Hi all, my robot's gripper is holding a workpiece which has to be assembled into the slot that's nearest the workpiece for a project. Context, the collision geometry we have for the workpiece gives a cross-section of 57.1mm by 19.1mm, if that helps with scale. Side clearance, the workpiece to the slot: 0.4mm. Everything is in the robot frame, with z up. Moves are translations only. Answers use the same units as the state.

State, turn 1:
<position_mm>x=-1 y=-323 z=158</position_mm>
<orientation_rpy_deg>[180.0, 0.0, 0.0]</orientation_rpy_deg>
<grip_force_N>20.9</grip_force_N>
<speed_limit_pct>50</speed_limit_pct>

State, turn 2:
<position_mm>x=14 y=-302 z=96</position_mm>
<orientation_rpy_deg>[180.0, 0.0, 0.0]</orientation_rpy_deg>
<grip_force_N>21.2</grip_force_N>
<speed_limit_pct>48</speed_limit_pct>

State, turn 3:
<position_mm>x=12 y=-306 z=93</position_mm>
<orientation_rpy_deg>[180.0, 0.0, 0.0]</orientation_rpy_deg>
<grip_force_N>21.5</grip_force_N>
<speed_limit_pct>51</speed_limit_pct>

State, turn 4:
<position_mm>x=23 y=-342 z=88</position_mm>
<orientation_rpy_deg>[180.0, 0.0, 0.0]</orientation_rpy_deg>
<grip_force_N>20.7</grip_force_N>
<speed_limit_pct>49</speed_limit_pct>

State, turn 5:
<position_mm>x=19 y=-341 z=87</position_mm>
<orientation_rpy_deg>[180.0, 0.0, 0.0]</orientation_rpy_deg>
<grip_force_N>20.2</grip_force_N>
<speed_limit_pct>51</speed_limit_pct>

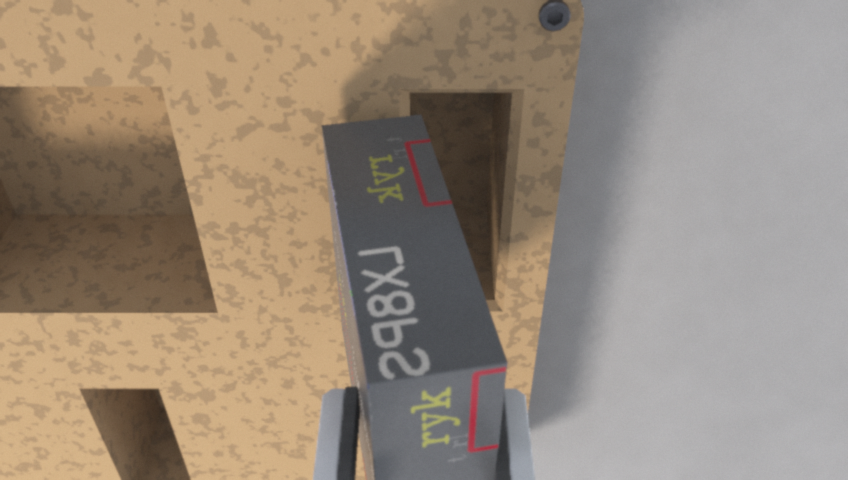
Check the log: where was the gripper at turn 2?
x=14 y=-302 z=96
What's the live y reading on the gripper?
-341
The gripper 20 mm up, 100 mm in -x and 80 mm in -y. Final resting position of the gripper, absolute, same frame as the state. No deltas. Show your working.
Now at x=19 y=-341 z=87
Move by x=-100 y=-80 z=20
x: 19 - 100 = -81
y: -341 - 80 = -421
z: 87 + 20 = 107
So: x=-81 y=-421 z=107
